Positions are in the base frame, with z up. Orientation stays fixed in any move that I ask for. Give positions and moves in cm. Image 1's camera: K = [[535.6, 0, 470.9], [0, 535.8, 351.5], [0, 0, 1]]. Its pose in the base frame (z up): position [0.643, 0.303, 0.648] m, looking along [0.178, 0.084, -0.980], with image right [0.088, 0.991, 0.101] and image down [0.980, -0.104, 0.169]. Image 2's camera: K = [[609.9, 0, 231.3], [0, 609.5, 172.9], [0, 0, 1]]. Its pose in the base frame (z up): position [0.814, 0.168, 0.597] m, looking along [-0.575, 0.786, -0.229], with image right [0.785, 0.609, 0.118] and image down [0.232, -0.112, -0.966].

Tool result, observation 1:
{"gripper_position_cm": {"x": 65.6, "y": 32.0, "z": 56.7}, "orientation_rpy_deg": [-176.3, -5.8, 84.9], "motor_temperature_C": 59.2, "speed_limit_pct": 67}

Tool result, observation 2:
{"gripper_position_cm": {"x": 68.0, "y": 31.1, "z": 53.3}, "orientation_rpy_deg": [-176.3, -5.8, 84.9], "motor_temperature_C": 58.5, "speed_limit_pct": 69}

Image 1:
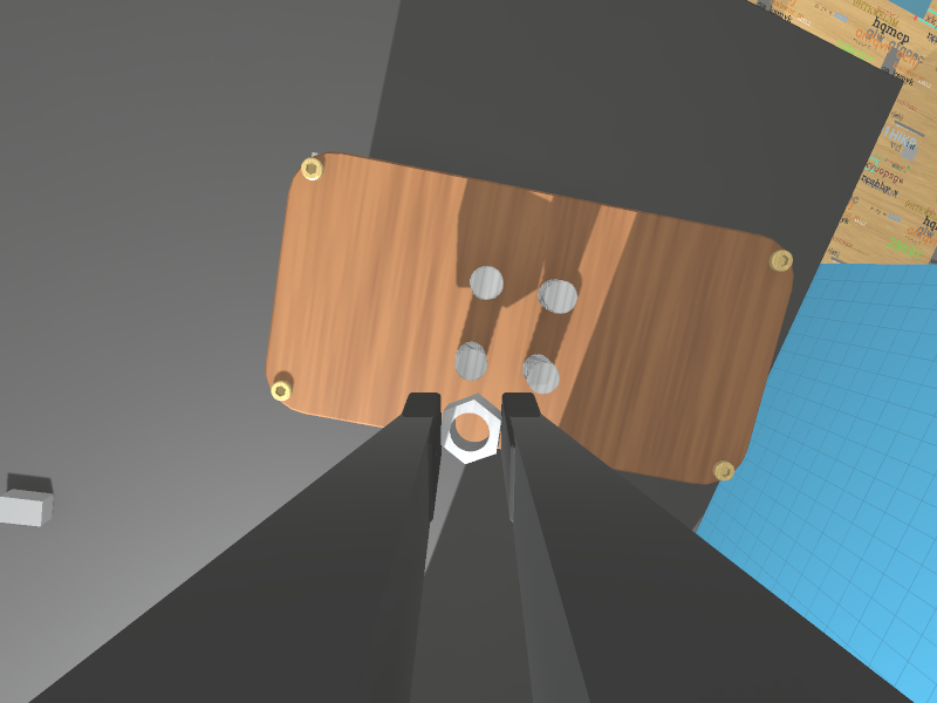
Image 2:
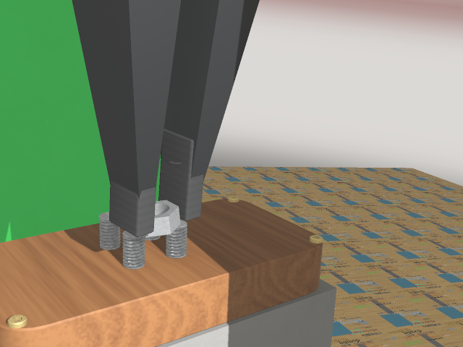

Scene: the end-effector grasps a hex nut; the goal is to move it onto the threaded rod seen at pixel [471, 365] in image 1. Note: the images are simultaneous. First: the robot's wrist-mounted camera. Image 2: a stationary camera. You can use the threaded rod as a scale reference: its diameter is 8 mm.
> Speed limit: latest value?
69%

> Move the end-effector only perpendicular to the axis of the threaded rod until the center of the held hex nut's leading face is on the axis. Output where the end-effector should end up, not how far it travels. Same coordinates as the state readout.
{"x": 66.7, "y": 31.2, "z": 53.3}

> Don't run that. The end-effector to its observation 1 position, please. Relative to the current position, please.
{"x": -2.4, "y": 0.9, "z": 3.4}

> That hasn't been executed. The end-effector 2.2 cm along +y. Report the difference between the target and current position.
{"x": 0.0, "y": 2.2, "z": 0.0}
